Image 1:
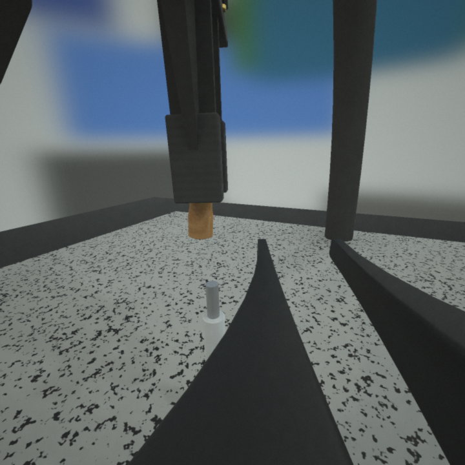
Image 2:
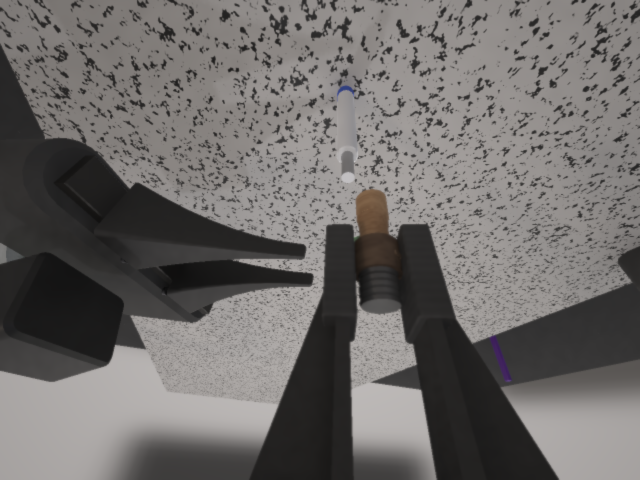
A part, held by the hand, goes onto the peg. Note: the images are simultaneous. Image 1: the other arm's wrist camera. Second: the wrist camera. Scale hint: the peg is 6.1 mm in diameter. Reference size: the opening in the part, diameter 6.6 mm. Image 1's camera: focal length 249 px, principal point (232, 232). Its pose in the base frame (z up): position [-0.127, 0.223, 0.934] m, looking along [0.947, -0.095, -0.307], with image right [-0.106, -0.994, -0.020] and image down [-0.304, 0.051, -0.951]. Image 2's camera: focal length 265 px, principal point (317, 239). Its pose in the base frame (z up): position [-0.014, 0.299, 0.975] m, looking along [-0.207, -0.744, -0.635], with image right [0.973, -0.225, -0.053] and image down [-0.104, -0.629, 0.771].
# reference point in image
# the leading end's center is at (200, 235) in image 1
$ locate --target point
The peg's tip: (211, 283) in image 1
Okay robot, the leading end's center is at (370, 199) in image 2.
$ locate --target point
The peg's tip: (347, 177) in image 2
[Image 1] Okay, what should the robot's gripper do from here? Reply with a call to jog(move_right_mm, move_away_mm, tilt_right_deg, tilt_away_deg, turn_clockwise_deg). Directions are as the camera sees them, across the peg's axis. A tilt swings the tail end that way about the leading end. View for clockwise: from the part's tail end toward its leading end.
jog(4.0, -9.1, -4, 1, 0)
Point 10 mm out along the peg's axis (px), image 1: (210, 264)
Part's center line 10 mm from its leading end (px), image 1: (200, 215)
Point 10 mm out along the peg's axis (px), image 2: (348, 192)
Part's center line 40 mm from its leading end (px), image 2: (379, 295)
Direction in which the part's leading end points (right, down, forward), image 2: [0.05, -0.81, 0.58]
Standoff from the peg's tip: 21.3 mm
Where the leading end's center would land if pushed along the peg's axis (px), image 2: (367, 167)
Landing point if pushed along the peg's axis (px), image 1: (203, 275)
